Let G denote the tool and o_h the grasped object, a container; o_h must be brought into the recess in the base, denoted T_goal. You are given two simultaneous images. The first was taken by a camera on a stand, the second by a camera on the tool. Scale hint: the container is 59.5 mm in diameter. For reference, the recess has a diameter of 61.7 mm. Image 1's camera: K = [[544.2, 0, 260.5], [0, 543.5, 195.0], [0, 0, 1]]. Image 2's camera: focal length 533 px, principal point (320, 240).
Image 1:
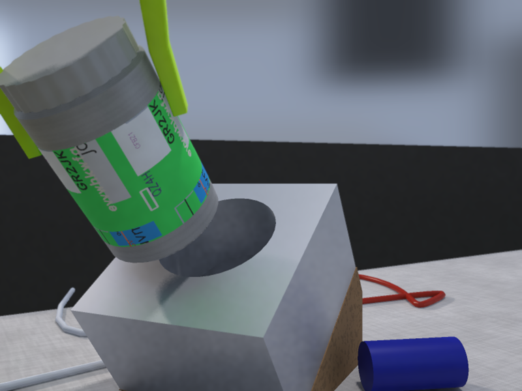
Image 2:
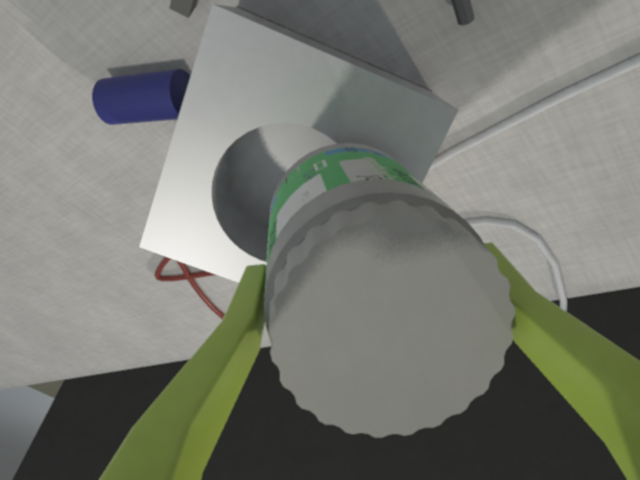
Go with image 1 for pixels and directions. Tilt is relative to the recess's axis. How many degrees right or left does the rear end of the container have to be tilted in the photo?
6° right.
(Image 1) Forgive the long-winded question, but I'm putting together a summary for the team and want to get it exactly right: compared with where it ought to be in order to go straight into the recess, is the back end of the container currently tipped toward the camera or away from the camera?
Toward
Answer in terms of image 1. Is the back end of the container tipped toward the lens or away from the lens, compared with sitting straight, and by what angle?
Toward the lens, 2°
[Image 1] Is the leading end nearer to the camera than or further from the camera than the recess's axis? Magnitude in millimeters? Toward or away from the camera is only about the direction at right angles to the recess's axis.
12 mm further
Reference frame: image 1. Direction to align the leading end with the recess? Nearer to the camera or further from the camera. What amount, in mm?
12 mm nearer
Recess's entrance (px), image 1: (216, 234)
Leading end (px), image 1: (165, 221)
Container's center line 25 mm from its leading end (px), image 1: (142, 184)
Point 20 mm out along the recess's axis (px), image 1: (203, 202)
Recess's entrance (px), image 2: (285, 197)
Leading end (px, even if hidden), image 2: (344, 217)
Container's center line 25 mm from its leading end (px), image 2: (352, 236)
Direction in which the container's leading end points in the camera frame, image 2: [-0.07, -0.32, 0.95]
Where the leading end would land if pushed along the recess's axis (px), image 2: (343, 208)
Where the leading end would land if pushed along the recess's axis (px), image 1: (172, 238)
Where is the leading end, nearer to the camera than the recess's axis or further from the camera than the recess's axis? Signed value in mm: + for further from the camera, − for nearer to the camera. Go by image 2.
3
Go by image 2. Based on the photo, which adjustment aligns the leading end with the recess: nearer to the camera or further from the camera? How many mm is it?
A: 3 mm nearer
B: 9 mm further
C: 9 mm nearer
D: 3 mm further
A
